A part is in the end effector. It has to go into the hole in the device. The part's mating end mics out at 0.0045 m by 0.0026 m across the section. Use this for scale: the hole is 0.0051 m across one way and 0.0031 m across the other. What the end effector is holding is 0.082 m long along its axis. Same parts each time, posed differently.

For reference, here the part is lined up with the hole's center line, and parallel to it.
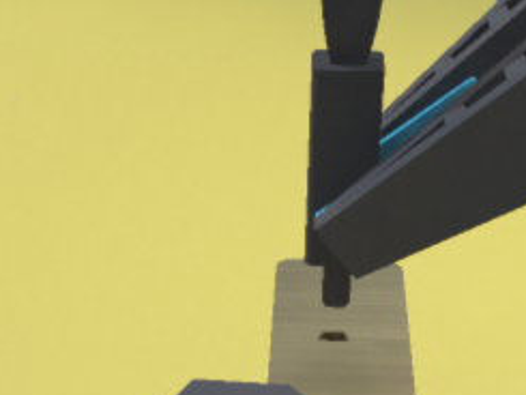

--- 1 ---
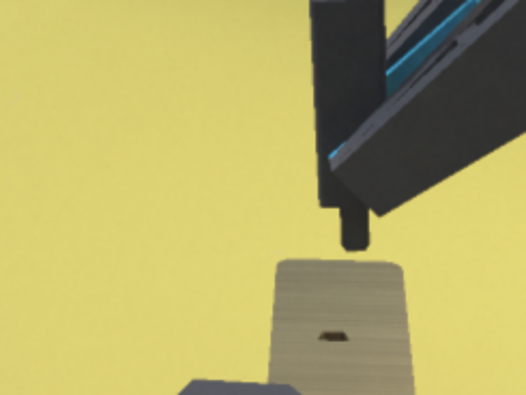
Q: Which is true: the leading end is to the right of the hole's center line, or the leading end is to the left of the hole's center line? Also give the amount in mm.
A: right, 2.7 mm
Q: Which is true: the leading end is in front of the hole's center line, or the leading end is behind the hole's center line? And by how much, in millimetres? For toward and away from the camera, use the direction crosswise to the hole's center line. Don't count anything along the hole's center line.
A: in front, 0.9 mm
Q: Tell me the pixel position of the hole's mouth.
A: (333, 336)
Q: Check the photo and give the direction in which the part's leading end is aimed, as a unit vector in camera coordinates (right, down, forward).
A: [0.09, 0.85, 0.52]

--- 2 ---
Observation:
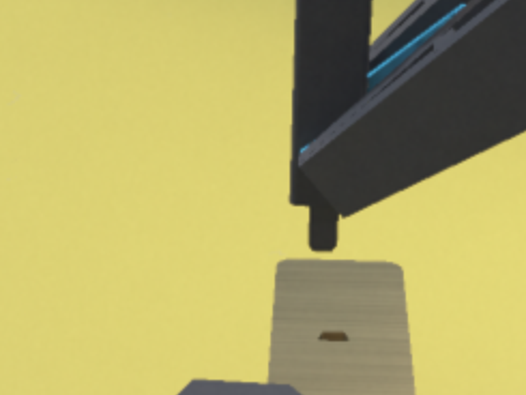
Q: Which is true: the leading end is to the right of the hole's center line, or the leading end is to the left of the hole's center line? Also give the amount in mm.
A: left, 2.5 mm
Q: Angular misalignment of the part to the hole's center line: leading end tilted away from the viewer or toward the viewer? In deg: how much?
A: away, 0.5°
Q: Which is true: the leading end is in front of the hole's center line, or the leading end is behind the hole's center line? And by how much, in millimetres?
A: in front, 4.3 mm
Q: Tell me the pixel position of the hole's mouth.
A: (333, 336)
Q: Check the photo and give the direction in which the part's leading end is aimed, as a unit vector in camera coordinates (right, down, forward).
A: [0.01, 0.85, 0.53]

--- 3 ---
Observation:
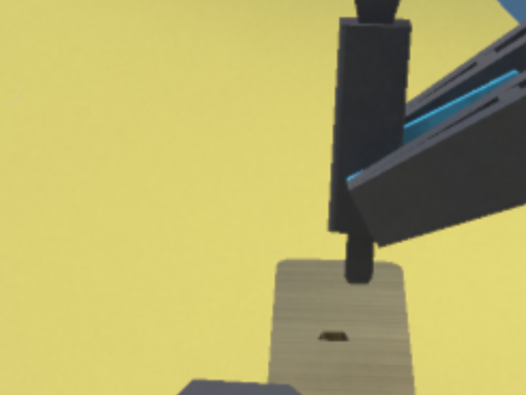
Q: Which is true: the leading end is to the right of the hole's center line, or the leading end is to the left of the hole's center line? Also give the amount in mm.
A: right, 3.4 mm
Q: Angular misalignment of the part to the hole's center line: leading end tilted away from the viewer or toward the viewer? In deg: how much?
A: toward, 9.6°
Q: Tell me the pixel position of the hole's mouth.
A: (333, 336)
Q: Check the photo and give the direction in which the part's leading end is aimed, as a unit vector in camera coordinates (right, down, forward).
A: [-0.02, 0.93, 0.37]
